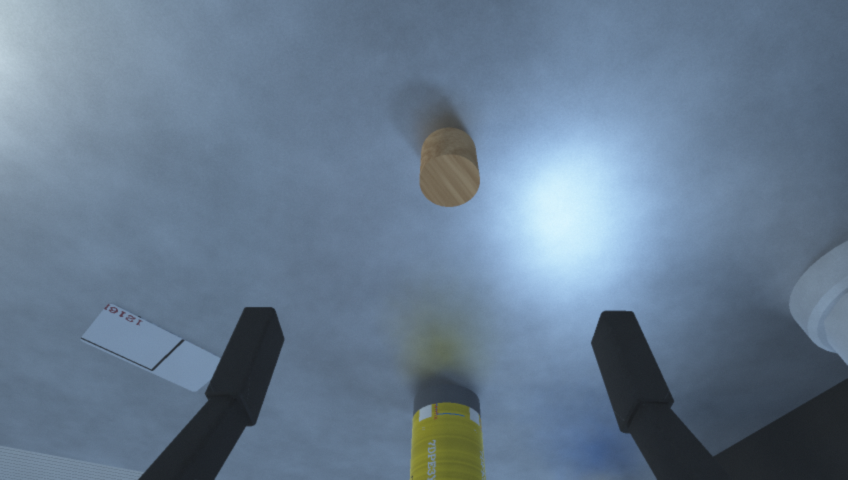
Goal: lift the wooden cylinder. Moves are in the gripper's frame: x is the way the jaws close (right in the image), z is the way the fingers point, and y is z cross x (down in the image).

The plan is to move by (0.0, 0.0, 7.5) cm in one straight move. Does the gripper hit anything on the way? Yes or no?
No

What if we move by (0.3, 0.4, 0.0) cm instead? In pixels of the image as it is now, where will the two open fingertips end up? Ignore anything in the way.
(292, 332) and (601, 335)

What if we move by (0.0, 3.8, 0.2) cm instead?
(304, 391) and (569, 395)

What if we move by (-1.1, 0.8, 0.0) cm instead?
(250, 340) and (552, 344)

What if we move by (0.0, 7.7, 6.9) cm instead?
(347, 321) and (526, 323)
